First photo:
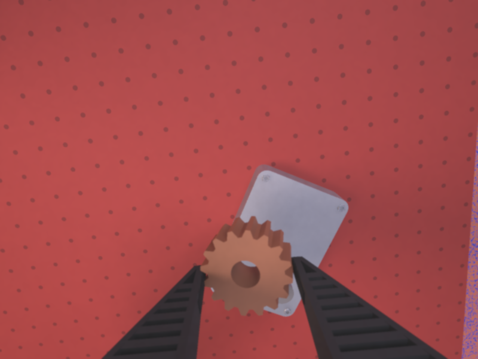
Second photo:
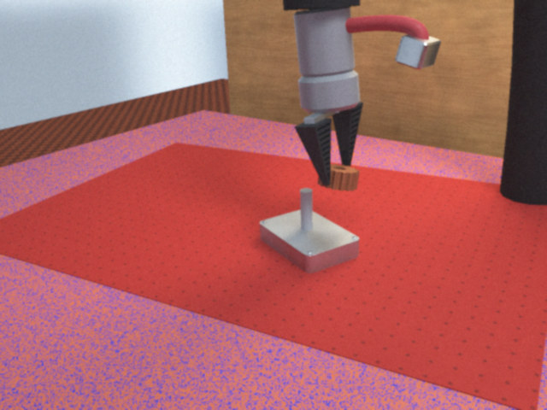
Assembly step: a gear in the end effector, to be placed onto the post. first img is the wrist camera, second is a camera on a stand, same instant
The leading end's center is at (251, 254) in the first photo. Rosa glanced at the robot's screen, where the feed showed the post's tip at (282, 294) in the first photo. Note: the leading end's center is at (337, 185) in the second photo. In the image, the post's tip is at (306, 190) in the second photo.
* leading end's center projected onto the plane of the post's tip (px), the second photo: (336, 189)
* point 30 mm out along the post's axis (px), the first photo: (293, 338)
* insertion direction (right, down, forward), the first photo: [-0.02, -0.25, 0.97]

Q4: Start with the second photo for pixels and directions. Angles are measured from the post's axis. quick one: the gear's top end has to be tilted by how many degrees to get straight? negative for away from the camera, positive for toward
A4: +8°
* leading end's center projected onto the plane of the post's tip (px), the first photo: (250, 250)

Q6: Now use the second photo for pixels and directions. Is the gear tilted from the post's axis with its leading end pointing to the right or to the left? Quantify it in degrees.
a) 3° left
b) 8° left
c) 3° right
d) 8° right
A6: b

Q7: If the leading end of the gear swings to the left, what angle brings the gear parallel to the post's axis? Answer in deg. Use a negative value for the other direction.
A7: -8
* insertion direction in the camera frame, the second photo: [0.04, 0.93, 0.38]
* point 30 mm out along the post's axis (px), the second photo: (305, 163)
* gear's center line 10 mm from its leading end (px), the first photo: (248, 264)
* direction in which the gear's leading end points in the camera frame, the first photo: [0.17, -0.19, 0.97]
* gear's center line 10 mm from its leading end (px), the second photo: (338, 176)
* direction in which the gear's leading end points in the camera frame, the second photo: [-0.12, 0.96, 0.26]

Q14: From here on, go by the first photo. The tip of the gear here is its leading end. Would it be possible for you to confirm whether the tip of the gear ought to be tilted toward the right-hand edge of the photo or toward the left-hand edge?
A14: It ought to be tilted toward the left-hand edge.
